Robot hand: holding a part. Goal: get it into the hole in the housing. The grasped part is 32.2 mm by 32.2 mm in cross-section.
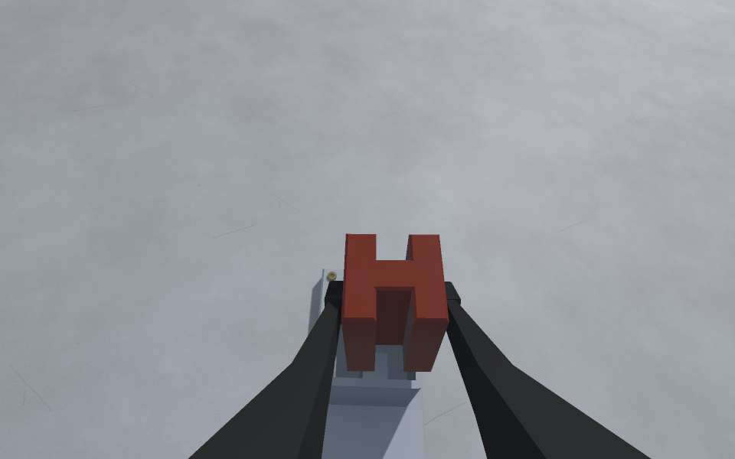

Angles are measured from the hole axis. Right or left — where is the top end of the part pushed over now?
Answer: It is pushed over to the left.

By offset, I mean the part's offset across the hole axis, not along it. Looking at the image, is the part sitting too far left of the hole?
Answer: No

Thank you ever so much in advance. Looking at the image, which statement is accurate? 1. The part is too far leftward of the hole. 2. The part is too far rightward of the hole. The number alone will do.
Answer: 2

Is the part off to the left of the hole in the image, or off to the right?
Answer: It's off to the right.
